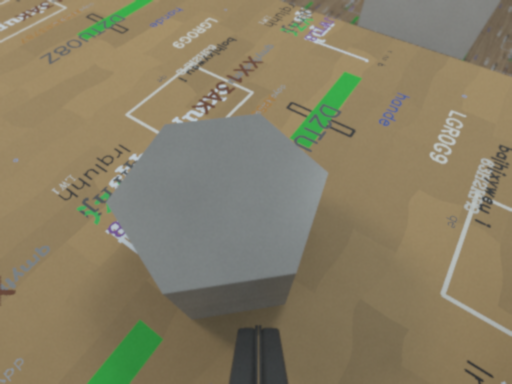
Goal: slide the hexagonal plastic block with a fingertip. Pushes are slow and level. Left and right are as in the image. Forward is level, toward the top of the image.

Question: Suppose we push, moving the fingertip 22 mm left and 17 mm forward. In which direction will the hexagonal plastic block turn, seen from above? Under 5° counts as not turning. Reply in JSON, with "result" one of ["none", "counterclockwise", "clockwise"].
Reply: {"result": "clockwise"}
